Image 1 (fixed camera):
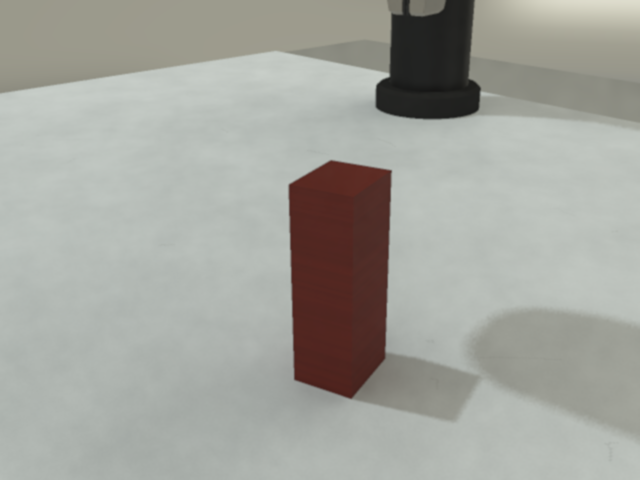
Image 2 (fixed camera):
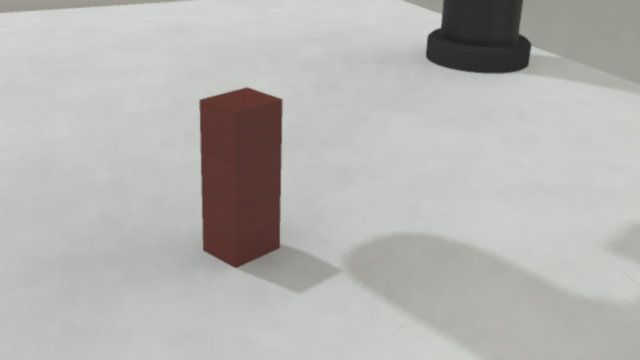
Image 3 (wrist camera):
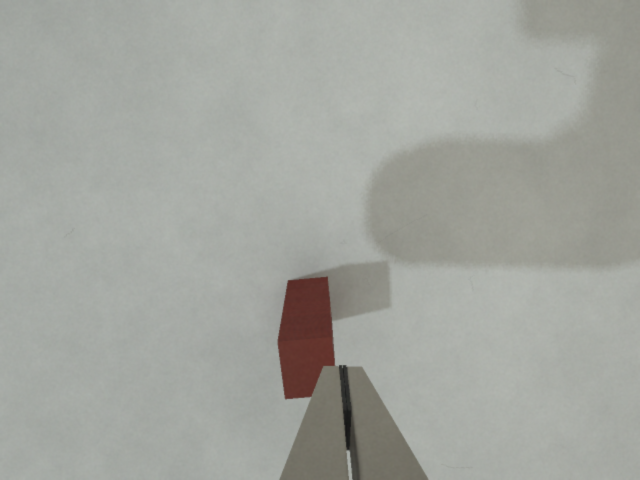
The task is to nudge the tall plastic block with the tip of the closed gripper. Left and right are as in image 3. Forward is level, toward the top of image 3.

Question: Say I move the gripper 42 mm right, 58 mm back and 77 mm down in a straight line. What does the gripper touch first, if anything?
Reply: Nothing
